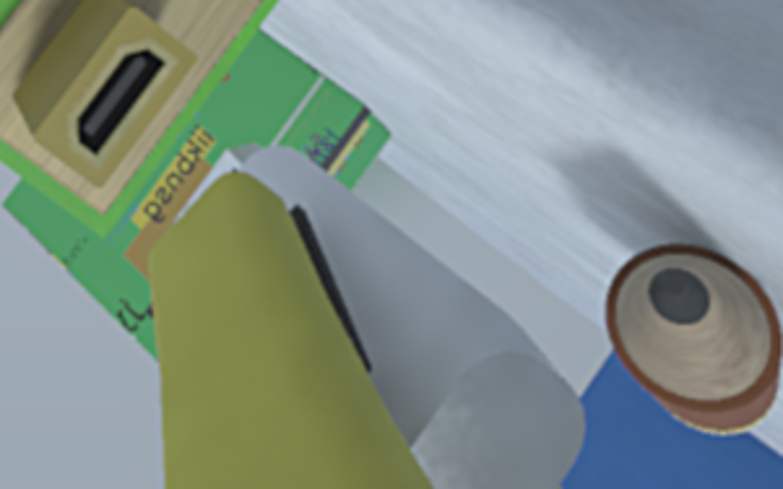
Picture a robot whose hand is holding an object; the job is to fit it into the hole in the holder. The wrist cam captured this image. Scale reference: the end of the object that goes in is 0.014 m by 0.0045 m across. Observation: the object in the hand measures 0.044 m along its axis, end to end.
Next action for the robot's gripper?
It's lined up and straight, so push it straight in.
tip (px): (212, 206)
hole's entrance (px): (116, 97)
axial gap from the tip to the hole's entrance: 0.038 m
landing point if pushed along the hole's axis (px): (117, 98)
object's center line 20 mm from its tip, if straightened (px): (294, 300)
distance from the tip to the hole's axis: 0.000 m
